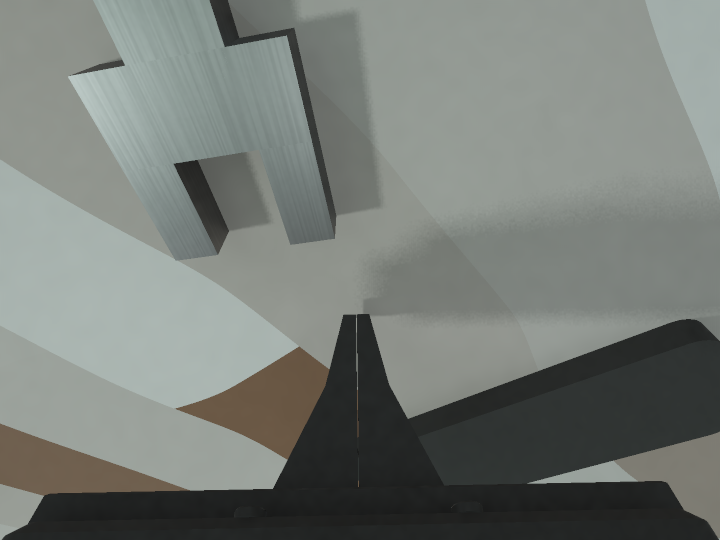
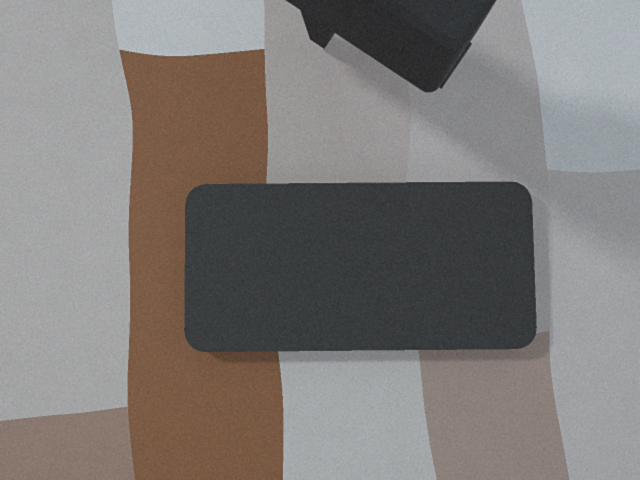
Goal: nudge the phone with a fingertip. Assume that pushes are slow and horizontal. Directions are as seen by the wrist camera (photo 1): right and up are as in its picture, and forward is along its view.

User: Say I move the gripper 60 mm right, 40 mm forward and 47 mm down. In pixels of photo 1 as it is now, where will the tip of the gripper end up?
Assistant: (510, 429)

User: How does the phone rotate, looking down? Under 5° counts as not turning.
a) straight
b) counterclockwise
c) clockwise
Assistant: a
